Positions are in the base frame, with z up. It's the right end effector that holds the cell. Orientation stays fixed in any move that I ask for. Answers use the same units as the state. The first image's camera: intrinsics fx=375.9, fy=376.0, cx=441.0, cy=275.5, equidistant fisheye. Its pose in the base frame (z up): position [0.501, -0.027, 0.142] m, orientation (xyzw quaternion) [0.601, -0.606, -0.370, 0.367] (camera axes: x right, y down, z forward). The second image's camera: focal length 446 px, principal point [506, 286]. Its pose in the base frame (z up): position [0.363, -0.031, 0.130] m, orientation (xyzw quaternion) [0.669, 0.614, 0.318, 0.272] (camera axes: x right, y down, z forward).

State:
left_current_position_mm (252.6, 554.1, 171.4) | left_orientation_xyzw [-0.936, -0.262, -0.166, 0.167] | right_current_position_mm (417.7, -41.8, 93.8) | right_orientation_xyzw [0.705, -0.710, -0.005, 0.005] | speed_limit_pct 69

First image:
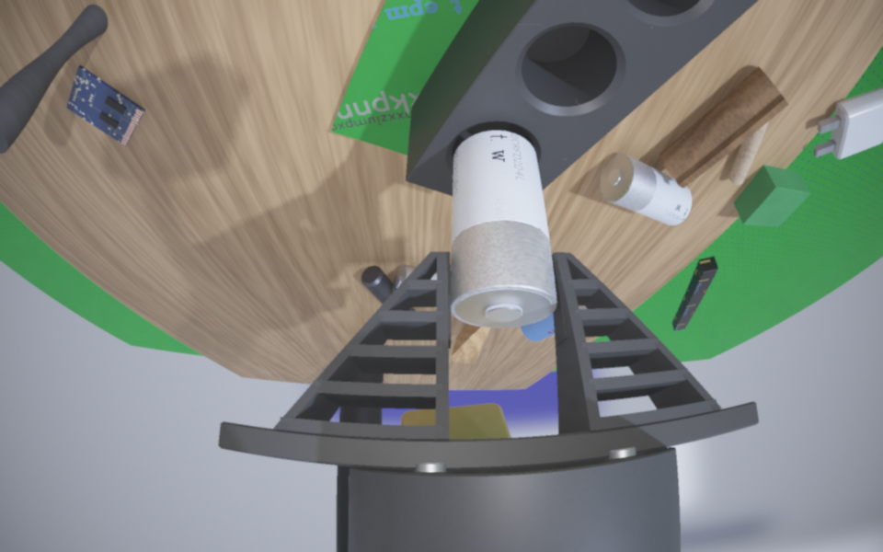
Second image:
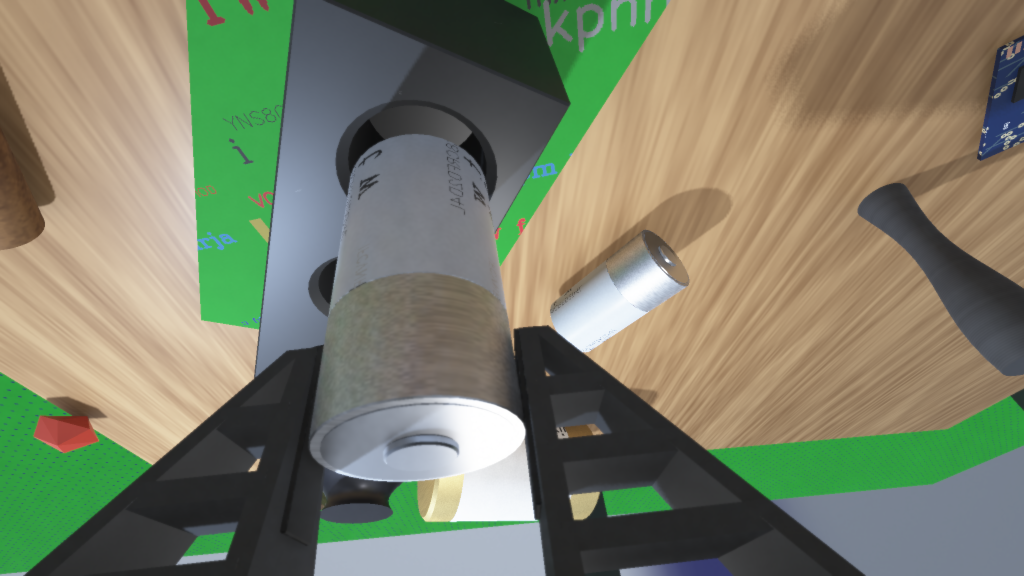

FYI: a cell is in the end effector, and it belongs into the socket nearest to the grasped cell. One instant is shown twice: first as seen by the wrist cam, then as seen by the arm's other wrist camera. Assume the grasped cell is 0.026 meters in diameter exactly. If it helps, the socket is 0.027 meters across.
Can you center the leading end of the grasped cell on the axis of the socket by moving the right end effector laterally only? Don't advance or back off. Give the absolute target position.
(416.0, -41.9, 93.8)

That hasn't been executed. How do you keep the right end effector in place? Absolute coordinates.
(417.7, -41.8, 93.8)
